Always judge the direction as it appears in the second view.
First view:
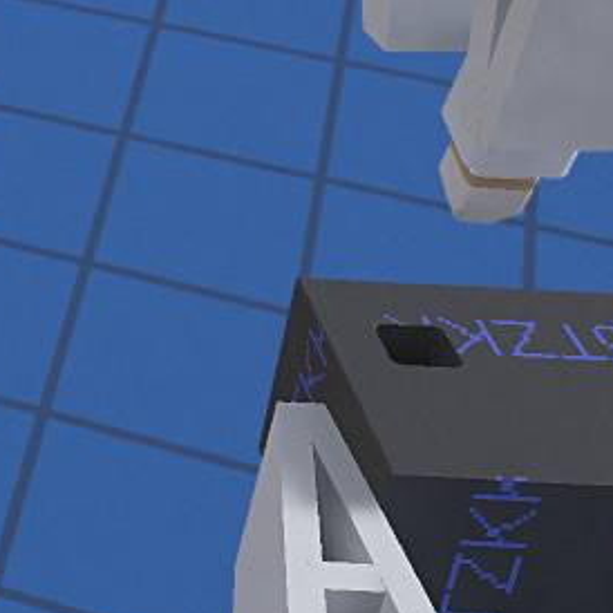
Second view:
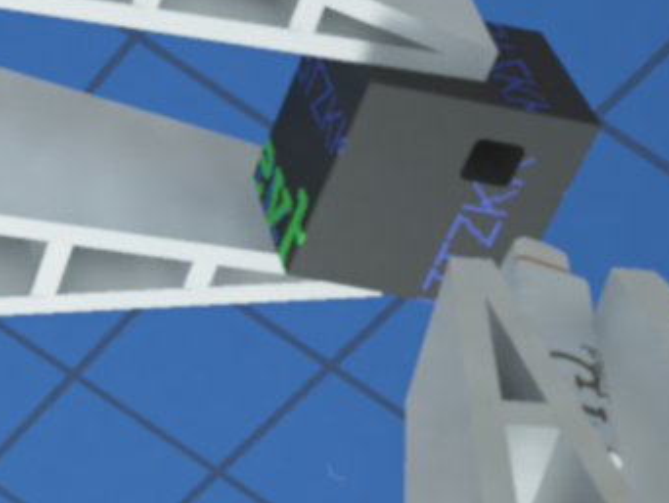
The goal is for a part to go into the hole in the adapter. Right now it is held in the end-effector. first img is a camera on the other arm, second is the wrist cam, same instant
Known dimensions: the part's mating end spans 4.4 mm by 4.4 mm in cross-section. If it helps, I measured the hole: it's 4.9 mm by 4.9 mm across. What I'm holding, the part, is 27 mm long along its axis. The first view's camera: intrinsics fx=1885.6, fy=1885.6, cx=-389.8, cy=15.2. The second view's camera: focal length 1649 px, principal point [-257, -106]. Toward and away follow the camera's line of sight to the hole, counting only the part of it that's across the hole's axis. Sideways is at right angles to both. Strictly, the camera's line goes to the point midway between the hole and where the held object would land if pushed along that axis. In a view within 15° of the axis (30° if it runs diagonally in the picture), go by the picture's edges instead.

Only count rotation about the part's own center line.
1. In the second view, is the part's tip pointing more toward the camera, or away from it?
Away

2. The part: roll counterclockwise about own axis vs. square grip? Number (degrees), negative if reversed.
-8.0
